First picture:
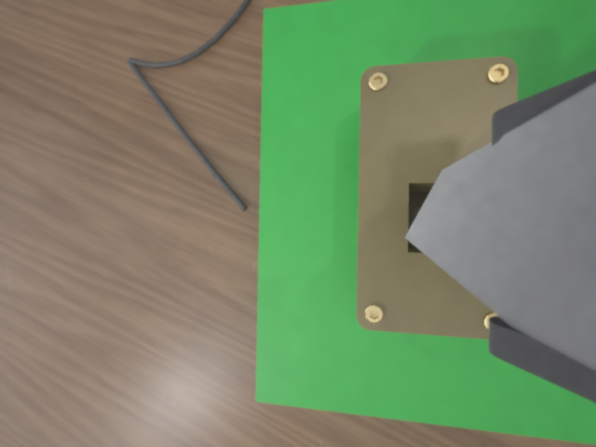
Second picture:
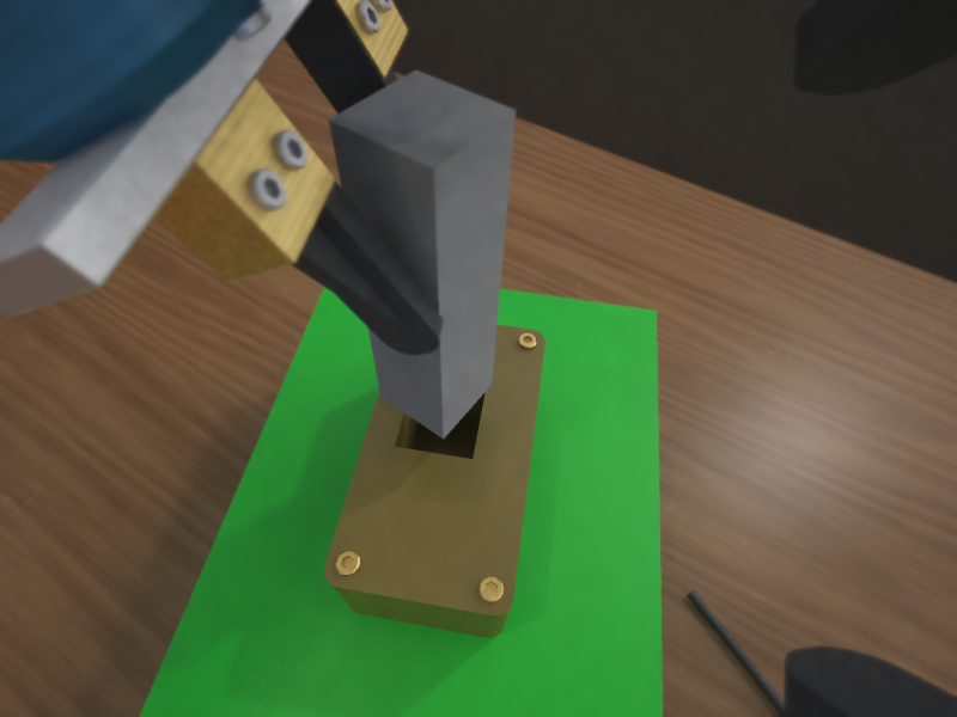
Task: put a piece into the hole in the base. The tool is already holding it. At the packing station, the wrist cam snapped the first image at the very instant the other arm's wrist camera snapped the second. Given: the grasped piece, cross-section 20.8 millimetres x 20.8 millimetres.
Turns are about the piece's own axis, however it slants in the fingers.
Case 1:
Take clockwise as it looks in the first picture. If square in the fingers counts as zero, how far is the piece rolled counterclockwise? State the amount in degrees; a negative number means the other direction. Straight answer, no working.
-27
